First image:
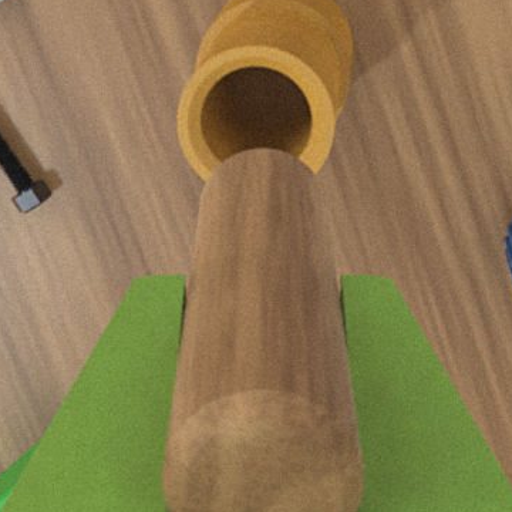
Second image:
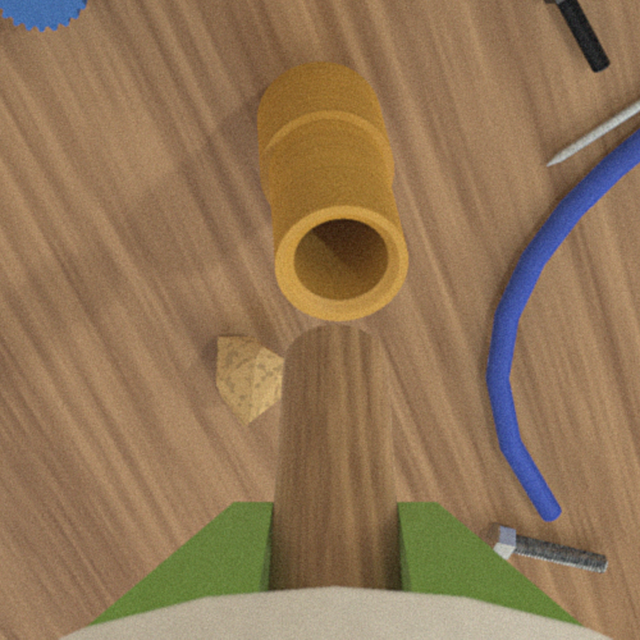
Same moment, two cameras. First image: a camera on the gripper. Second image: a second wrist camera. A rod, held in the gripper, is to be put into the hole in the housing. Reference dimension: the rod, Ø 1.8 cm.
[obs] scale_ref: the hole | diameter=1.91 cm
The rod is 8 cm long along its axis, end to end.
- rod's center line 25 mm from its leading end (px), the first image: (263, 267)
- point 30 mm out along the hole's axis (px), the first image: (238, 172)
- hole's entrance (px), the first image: (255, 124)
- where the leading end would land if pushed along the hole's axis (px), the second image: (321, 253)
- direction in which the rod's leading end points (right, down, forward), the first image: [0.01, -0.32, 0.95]
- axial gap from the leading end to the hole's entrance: 36.8 mm
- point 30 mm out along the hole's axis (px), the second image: (355, 351)
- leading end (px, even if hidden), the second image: (335, 361)
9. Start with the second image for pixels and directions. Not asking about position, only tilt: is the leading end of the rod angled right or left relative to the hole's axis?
right
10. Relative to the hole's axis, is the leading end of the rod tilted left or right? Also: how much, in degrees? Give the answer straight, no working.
4° right
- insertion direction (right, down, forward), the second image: [-0.08, -0.52, 0.85]
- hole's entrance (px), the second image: (341, 265)
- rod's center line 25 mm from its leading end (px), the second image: (335, 453)
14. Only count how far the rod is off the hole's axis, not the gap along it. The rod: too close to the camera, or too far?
Too close
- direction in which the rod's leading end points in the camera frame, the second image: [0.00, -0.50, 0.87]
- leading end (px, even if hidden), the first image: (263, 204)
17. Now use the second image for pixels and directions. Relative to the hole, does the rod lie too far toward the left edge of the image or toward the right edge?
It lies too far toward the left edge.
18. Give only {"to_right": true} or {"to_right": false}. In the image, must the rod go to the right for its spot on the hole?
{"to_right": true}
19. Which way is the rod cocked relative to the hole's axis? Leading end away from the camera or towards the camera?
away
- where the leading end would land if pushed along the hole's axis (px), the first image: (279, 141)
